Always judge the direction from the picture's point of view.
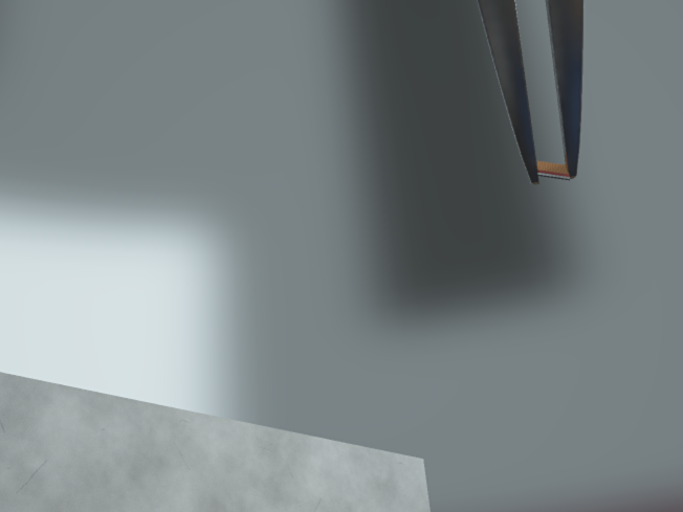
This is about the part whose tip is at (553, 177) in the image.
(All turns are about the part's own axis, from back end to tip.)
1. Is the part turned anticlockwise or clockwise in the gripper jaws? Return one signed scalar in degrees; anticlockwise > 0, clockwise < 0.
-18

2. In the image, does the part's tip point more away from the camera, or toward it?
toward

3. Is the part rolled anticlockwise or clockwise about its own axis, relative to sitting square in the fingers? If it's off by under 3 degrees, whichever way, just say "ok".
clockwise
